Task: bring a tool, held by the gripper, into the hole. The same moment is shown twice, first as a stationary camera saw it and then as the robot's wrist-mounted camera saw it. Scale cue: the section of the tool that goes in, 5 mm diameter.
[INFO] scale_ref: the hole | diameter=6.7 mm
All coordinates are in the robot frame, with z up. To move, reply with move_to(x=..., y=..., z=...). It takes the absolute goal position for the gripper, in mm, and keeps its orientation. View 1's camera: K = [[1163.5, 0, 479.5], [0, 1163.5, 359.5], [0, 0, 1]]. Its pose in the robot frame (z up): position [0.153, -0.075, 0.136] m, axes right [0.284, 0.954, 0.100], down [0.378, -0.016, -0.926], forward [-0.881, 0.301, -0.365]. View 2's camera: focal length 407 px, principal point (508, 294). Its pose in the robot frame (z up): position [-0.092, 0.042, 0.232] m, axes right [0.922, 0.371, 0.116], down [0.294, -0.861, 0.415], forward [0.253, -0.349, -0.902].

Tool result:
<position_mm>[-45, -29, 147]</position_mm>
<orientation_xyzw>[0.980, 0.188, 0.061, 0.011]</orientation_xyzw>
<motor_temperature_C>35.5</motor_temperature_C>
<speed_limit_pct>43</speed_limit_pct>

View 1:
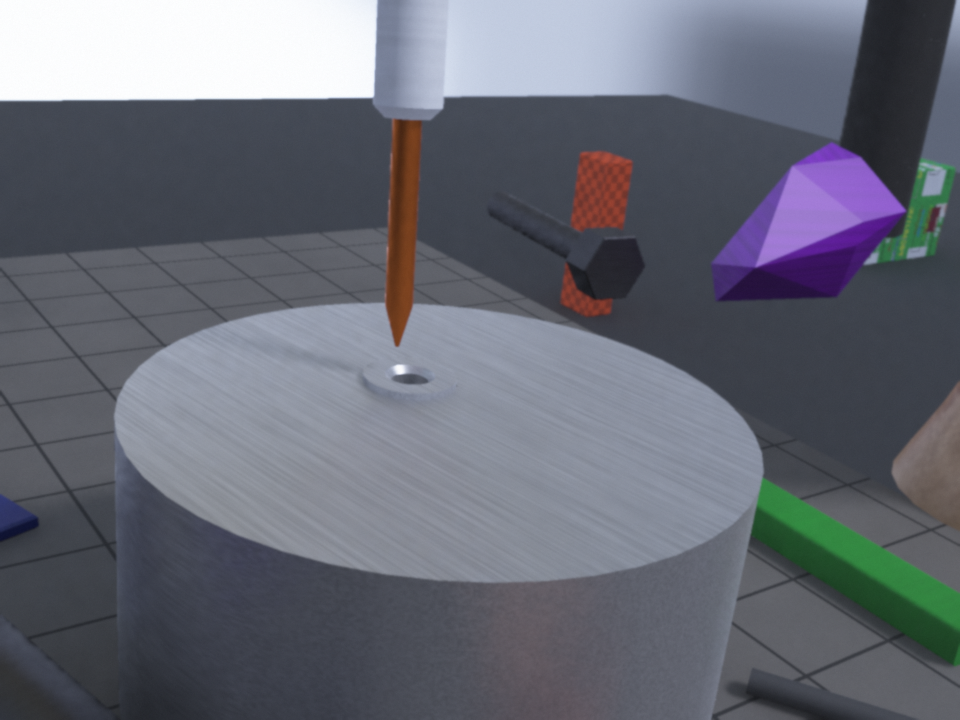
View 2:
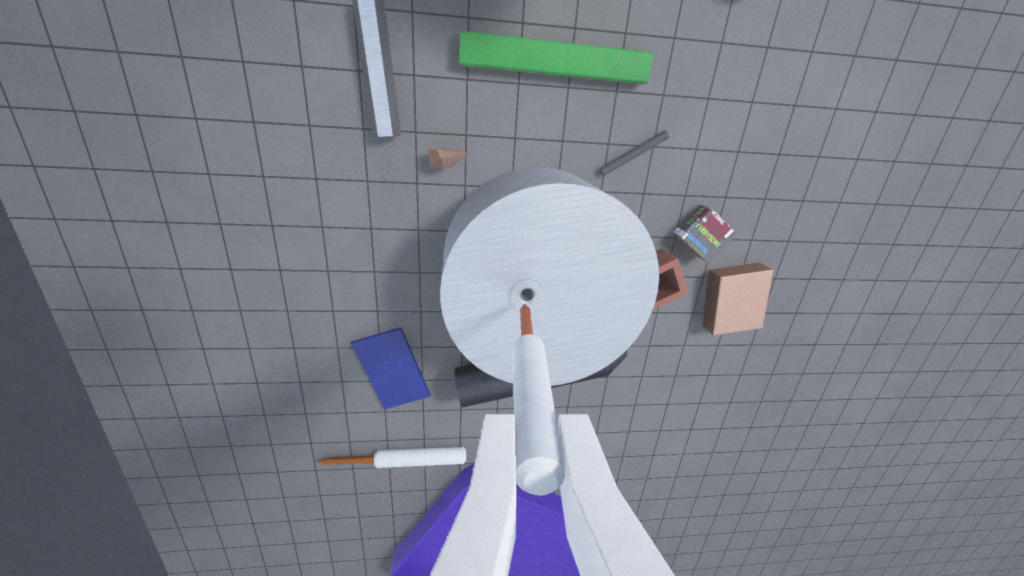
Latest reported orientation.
[0.980, 0.188, 0.061, 0.011]
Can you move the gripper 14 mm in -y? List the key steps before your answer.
Now at [-45, -29, 147]
Move by [0, -14, 0]
x: -45 + 0 = -45
y: -29 - 14 = -43
z: 147 + 0 = 147
Final answer: move_to(x=-45, y=-43, z=147)
